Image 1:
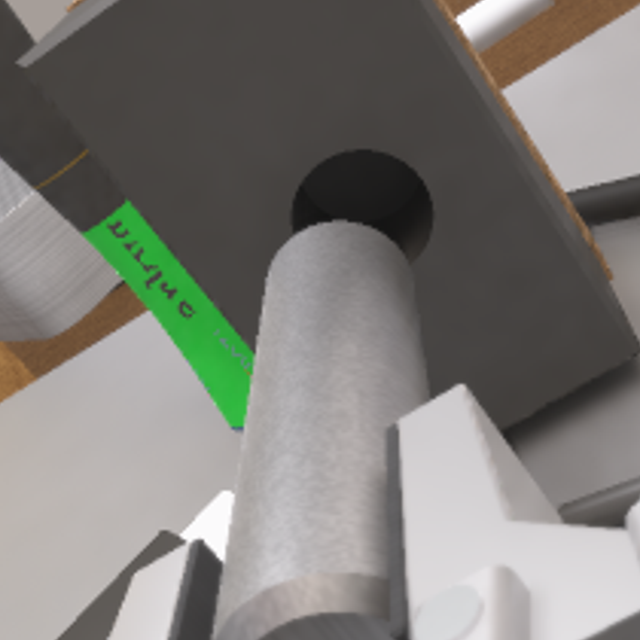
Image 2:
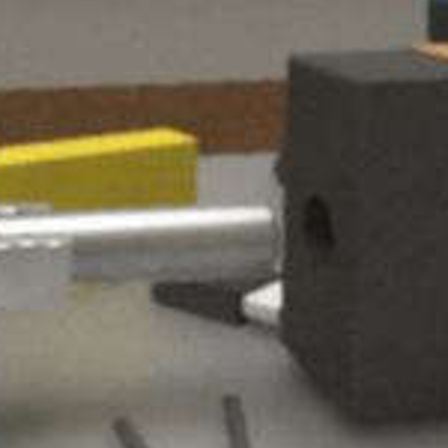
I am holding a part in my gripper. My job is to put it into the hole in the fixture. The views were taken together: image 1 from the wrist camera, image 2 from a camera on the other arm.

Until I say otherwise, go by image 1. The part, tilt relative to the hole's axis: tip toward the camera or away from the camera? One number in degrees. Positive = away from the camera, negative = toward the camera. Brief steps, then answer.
If it were straight, the part would be seen about 25° from end-on
It's seen about 24° from end-on
Its back end leans 25 - 24 = 1° toward the camera, so its tip points away from the camera
So: +1

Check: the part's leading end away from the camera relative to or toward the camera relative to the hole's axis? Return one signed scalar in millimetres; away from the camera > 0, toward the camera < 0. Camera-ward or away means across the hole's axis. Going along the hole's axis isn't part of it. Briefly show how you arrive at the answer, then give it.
Image 1: tip at (340, 285), hole at (362, 218)
Image 2: tip at (268, 238), hole at (317, 232)
Let g be the gap along the axis, d the offset away from image 1's camera, and s the offset to the right in image 1
s ≈ -3.3 mm
In image 1 it looks 9.0 mm out along the axis: 0.36 g + 0.93 d + 0.03 s = 9.0
In image 2 it looks 13.1 mm out along the axis: 0.93 g + 0.3 d - 0.24 s = 13.1
Solving: g = 11.5 mm, d = 5.3 mm
So: +5.3
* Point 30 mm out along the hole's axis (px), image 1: (366, 308)
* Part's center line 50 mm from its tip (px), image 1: (339, 490)
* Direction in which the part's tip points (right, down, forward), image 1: [-0.02, -0.43, 0.90]
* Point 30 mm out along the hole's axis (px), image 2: (209, 239)
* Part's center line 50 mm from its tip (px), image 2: (89, 247)
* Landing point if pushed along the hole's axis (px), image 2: (309, 235)
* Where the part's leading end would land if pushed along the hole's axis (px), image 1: (340, 252)

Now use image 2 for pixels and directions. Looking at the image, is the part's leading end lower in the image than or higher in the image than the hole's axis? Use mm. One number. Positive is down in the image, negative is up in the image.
+0.7
